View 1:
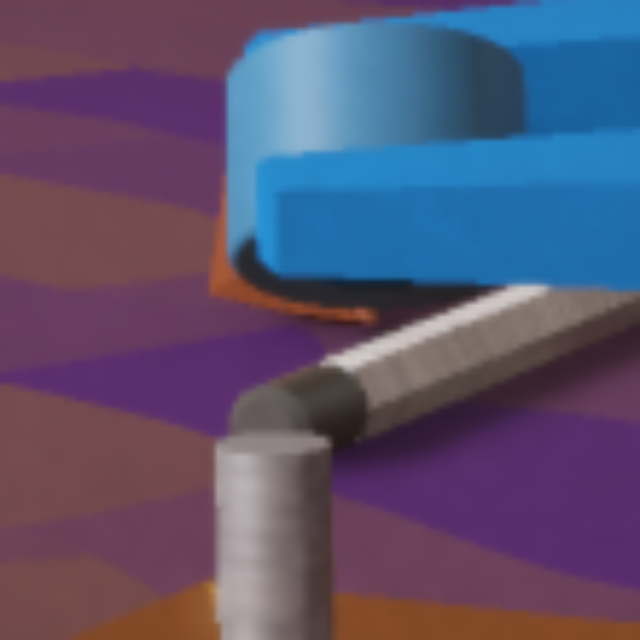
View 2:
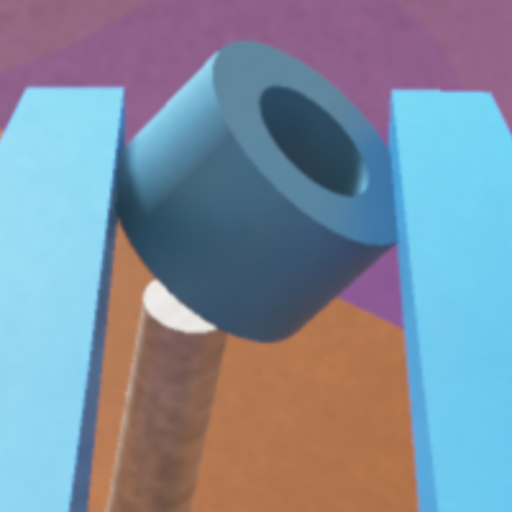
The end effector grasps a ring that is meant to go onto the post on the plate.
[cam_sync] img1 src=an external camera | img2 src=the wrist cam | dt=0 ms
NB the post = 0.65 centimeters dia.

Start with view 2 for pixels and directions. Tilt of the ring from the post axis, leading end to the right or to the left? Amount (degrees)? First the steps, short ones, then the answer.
Leading end at [208, 242]
10 mm back along its center line: [304, 149]
If it were straight, that would be at [232, 119]
The difference has a component of 77.0 px to the right
At about 15.5 px/mm, that's 77.0 / 15.5 = 5.0 mm
Its rear end leans asin(5.0 / 10) = 30° that way, so its leading end points to the left
Answer: 30° left
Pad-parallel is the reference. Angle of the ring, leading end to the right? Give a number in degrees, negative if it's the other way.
-39
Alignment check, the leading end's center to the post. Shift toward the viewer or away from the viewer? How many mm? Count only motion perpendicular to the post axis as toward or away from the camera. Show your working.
View 2: leading end at [208, 242], post at [188, 302]
View 1: leading end at [379, 260], post at [272, 443]
Let g be the gap along the axis, d the offset away from view 2's camera, and s the offset to the right in view 2
s ≈ 0.6 mm
In view 2 it looks 4.2 mm out along the axis: 0.78 g + 0.63 d = 4.2
In view 1 it looks 6.2 mm across the axis (right is positive): -1.0 d + 0.07 s = 6.2
Solving: g = 10.4 mm, d = -6.2 mm
Answer: 6.2 mm away
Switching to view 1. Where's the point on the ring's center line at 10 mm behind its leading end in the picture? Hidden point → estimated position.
[375, 96]
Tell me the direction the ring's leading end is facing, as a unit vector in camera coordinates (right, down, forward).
[-0.02, 0.95, -0.33]
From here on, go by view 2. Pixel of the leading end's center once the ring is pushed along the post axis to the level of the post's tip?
[185, 358]
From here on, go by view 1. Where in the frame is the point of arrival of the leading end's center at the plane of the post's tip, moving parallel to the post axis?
[382, 440]
